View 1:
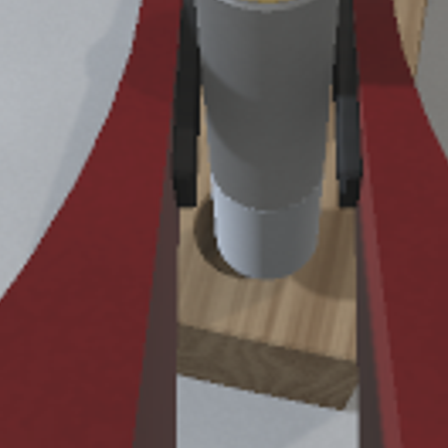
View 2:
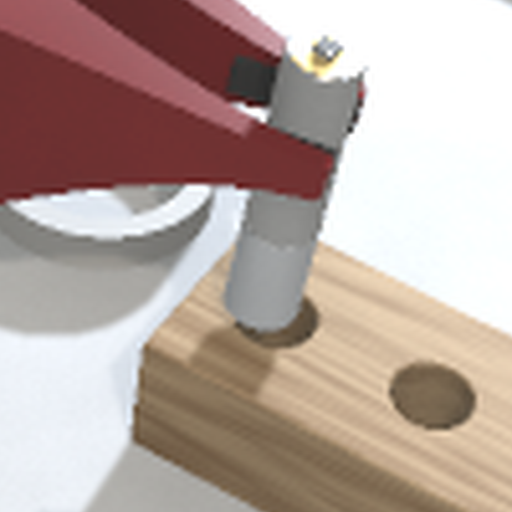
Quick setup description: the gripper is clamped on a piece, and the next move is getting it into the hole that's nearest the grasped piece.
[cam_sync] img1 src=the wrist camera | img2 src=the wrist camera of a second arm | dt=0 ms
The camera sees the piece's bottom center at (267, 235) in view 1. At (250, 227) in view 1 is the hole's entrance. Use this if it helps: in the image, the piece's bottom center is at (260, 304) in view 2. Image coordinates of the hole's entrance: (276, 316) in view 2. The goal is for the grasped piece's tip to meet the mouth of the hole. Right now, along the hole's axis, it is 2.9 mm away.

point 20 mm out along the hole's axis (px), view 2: (295, 212)
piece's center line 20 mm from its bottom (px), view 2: (289, 195)
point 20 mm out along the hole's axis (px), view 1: (260, 137)
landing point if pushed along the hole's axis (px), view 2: (257, 319)
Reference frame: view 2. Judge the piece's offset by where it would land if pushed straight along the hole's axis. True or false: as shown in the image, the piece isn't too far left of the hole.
False
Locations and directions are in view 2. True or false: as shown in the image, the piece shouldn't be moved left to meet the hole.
True
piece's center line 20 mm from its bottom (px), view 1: (267, 133)
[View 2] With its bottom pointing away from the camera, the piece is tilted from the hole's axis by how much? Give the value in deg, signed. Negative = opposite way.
-3
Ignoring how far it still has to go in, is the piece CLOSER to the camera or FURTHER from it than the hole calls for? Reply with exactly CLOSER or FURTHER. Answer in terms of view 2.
CLOSER
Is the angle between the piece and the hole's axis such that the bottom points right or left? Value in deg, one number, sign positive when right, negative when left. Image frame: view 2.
-3
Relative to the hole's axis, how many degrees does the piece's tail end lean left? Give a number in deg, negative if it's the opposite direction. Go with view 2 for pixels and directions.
-3
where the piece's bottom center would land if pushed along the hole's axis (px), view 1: (265, 246)
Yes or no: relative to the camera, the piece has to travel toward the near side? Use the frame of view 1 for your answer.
No
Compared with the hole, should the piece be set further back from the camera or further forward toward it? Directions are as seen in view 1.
Further back
